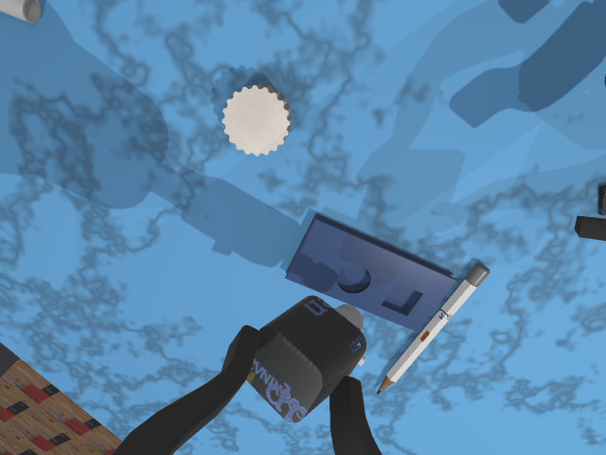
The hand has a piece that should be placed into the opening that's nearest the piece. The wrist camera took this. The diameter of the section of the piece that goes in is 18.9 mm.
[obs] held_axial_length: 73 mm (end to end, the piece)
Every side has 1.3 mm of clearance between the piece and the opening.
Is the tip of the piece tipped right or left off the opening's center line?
right

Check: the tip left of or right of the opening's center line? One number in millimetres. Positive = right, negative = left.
-7

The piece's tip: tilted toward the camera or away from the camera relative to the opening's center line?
away

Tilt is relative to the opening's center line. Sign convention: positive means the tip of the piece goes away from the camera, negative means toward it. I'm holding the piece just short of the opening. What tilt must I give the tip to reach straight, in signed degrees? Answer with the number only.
-24.2

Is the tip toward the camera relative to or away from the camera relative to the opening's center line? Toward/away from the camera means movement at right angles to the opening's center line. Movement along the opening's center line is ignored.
away

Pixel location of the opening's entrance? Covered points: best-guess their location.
(353, 279)

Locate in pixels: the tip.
(348, 319)

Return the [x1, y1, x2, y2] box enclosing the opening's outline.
[337, 265, 370, 293]

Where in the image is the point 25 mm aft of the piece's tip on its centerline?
(330, 334)

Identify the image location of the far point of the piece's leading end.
(348, 334)

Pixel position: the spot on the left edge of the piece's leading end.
(334, 319)

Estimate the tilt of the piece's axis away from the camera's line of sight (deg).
29.0

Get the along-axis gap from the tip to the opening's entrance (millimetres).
26

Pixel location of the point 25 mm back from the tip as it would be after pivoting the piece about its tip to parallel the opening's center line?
(352, 351)

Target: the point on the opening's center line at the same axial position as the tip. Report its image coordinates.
(358, 305)

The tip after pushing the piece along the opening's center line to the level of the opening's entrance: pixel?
(345, 293)
